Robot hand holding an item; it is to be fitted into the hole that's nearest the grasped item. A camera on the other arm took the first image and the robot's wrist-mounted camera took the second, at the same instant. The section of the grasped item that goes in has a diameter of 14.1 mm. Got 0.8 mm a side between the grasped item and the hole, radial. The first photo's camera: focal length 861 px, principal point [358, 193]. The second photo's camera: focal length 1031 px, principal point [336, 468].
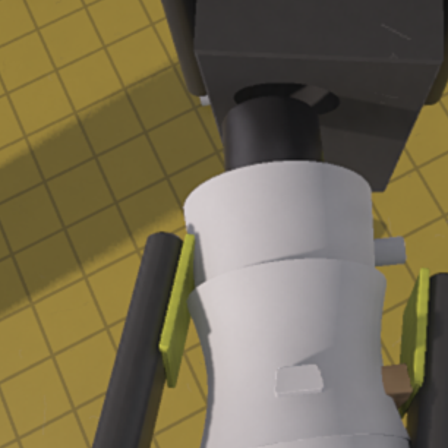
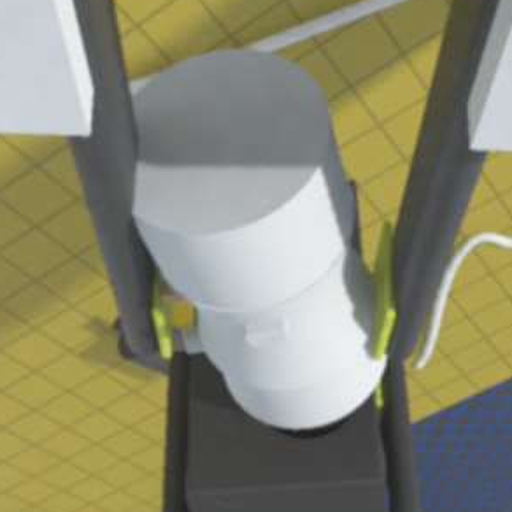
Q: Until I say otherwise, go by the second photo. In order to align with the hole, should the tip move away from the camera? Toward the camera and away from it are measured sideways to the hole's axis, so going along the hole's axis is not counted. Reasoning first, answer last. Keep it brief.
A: The second photo: tip at [320, 391], hole at [307, 402]
The first photo: tip at [270, 120], hole at [287, 100]
Let g be the gap along the axis, d the offset away from the second photo's camera, and s the offset to the right in the second photo
s ≈ 2.3 mm
In the second photo it looks 1.6 mm out along the axis: 0.64 g + 0.77 d - 0.01 s = 1.6
In the first photo it looks 3.0 mm out along the axis: 0.95 g + 0.32 d + 0.02 s = 3.0
Solving: g = 3.3 mm, d = -0.7 mm
=> yes
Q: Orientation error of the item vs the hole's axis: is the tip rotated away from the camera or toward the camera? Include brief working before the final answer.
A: Tip at [320, 391]
50 mm back along its center line: [246, 209]
If it were straight, that would be at [296, 139]
The difference has a component of 54.4 px toward the camera
At about 5.08 px/mm, that's 54.4 / 5.08 = 10.7 mm
Its back end leans asin(10.7 / 50) = 12° that way, so its tip points away from the camera
=> away
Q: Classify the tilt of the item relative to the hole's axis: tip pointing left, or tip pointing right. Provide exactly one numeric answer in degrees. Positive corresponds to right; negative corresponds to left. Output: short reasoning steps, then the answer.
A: Tip at [320, 391]
50 mm back along its center line: [246, 209]
If it were straight, that would be at [296, 139]
The difference has a component of 56.0 px left
At about 7.97 px/mm, that's 56.0 / 7.97 = 7.0 mm
Its back end leans asin(7.0 / 50) = 8° that way, so its tip points right
=> 8
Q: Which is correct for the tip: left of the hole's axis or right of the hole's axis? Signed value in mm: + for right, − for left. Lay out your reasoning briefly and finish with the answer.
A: Tip at [320, 391], hole at [307, 402]
Gap along the axis ≈ 3.3 mm
Pushed straight in, it lands at [321, 404]
Its miss has a component of 13.5 px right
Scale that way ≈ 5.88 px/mm
Offset = 13.5 / 5.88 = 2.3 mm
=> 2.3
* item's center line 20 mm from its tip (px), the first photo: [283, 247]
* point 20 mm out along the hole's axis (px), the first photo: [282, 234]
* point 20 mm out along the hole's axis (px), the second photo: [298, 320]
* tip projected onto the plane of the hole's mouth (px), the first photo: [271, 99]
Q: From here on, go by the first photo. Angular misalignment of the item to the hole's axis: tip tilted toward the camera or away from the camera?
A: away
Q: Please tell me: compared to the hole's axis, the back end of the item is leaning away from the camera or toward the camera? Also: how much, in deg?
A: 13° toward
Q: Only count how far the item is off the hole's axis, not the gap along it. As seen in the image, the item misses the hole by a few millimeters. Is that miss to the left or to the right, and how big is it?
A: To the left, 2.3 mm
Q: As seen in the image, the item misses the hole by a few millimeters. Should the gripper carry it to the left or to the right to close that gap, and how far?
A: To the right, 2.3 mm
